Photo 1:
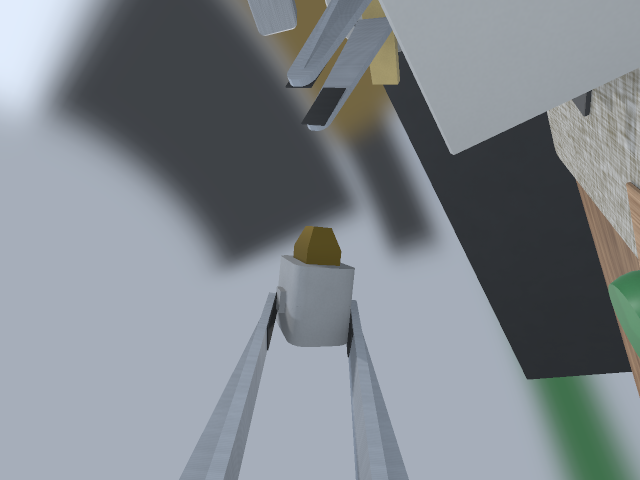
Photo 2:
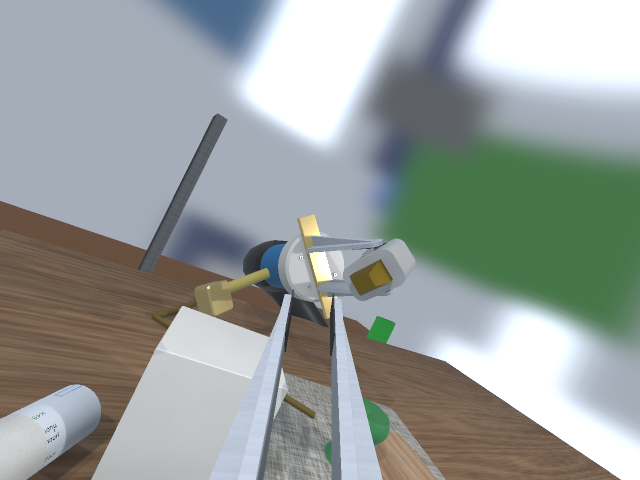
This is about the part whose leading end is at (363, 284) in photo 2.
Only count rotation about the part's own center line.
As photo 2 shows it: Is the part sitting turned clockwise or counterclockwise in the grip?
Counterclockwise

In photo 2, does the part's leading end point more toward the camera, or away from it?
Toward
